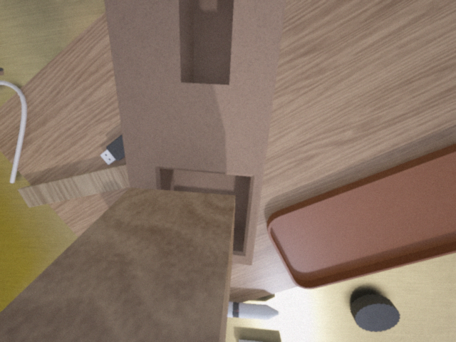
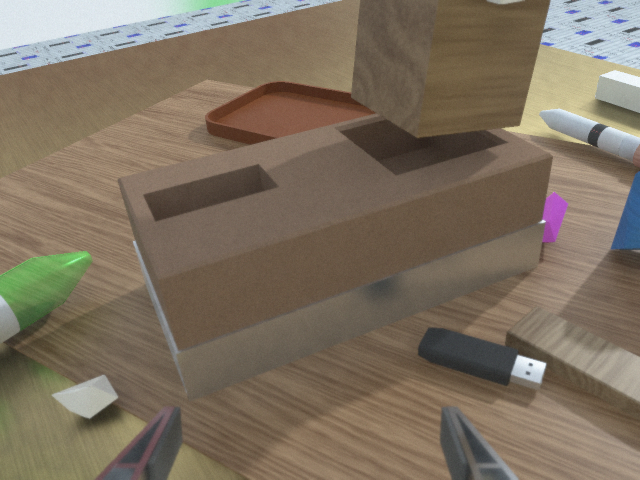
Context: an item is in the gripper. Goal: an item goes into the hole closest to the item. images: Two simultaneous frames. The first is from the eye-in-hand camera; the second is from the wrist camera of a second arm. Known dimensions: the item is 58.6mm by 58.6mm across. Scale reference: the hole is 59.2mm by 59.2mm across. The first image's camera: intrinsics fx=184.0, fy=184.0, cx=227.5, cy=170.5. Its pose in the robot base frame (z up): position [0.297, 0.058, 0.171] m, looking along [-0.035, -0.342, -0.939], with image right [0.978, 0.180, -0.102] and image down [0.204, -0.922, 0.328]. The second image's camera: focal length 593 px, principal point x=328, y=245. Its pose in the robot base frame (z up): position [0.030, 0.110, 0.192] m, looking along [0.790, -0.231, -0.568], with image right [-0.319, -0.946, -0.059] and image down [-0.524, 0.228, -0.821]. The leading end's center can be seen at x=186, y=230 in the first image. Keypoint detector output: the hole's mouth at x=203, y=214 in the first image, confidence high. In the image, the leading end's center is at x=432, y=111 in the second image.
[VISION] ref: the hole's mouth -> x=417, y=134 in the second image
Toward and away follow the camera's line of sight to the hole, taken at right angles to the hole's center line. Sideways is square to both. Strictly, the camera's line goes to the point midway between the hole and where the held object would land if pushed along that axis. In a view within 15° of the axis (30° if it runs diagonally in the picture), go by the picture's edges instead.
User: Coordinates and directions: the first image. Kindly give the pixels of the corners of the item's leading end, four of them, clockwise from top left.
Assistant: x=130, y=187, x=235, y=194, x=232, y=265, x=149, y=256
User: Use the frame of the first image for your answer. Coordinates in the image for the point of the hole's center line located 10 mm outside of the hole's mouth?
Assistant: x=199, y=222
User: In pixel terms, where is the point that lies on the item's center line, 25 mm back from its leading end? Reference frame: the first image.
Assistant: x=171, y=267
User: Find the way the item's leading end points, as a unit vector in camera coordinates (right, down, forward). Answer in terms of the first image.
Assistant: [0.10, -0.47, 0.88]
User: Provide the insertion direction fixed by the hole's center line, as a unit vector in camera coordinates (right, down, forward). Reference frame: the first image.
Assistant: [0.10, -0.33, 0.94]
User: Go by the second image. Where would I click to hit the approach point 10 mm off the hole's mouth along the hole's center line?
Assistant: x=417, y=116
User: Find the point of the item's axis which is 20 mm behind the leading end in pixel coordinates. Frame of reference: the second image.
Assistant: x=439, y=70
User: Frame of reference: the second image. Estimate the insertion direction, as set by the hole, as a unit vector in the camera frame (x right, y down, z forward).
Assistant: [0.06, 0.82, 0.57]
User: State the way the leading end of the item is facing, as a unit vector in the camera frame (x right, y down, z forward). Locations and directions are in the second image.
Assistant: [-0.07, 0.86, 0.50]
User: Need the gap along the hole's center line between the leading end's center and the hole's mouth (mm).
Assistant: 13.8
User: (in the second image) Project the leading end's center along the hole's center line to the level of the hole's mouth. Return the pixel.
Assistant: x=431, y=138
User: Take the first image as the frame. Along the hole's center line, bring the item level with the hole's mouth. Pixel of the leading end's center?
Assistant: x=192, y=217
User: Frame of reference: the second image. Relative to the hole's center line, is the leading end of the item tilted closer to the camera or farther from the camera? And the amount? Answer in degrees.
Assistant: 5° closer
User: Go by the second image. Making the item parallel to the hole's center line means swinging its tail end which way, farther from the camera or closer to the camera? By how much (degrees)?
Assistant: 5° closer
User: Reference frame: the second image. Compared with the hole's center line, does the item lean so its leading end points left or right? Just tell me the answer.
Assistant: Left
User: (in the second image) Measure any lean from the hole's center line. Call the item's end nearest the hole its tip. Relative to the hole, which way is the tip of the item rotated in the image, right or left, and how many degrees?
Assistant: Left, 7 degrees
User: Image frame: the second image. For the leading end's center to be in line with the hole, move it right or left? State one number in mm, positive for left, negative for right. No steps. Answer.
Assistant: 7.0
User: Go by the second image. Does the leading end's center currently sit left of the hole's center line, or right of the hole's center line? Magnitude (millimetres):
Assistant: 7.0 mm right
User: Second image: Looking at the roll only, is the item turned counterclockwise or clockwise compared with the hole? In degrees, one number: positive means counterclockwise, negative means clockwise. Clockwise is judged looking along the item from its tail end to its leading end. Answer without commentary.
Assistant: 1
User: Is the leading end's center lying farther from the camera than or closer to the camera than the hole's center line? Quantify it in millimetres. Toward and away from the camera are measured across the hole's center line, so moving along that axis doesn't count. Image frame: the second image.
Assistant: 4.0 mm closer
